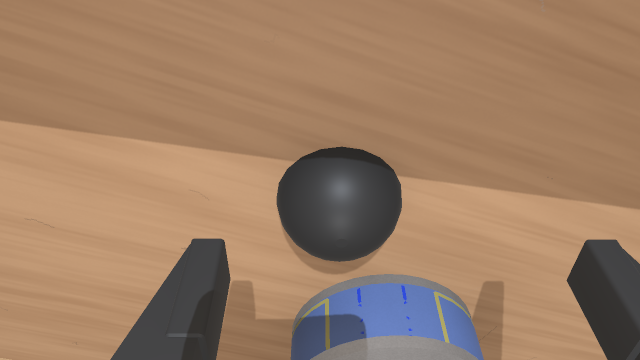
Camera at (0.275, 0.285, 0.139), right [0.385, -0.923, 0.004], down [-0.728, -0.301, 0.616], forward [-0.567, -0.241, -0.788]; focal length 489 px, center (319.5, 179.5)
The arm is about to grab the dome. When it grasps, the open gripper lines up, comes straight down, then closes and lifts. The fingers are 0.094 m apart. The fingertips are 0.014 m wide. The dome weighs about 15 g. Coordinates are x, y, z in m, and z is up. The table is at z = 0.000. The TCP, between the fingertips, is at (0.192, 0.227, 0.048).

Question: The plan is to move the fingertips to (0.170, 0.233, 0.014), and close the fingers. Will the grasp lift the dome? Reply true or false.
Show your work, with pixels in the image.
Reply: Open fingertips: (206, 224) and (477, 224)
Their height above the table: 0.014 m
Way in: clear.
The fingers overlap it by 0.009 m from their tips.
They meet a corner or a slope.
That's too steep for friction to hold.
Answer: false
